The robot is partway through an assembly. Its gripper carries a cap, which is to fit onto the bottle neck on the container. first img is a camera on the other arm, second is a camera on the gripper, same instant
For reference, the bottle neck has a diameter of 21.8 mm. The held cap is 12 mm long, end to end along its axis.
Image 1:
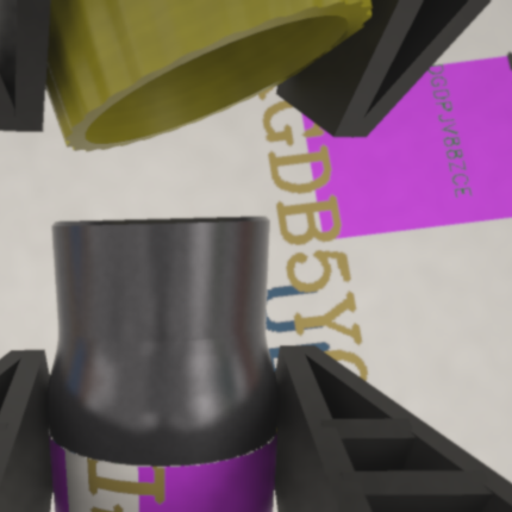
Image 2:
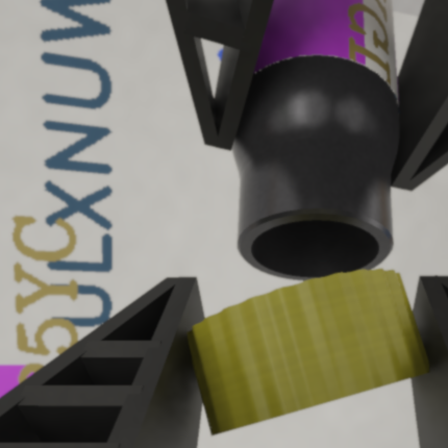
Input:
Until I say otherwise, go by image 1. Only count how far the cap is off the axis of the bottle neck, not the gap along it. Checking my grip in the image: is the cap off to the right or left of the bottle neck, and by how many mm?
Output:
Right, 4.7 mm
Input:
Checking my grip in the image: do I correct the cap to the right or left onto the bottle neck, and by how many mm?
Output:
Left, 4.7 mm
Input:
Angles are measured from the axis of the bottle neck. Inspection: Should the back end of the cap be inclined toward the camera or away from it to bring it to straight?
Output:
The back end should be inclined 2° toward the camera.
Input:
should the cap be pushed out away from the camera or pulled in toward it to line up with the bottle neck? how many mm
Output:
pushed out away from the camera, 4.1 mm
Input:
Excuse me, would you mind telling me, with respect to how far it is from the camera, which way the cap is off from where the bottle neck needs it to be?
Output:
Too near the camera
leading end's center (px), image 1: [209, 89]
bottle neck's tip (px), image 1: [159, 218]
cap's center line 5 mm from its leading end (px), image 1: [192, 27]
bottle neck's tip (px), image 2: [314, 252]
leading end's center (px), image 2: [294, 310]
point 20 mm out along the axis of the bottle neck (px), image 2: [315, 393]
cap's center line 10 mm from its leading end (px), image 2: [316, 388]
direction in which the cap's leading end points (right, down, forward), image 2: [-0.28, -0.95, 0.14]
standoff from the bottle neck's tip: 10.6 mm
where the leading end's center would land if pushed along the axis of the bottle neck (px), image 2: [294, 233]
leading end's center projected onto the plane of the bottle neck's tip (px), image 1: [208, 217]
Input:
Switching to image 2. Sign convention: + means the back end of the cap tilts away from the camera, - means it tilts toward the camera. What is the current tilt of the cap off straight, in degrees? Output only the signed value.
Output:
+9
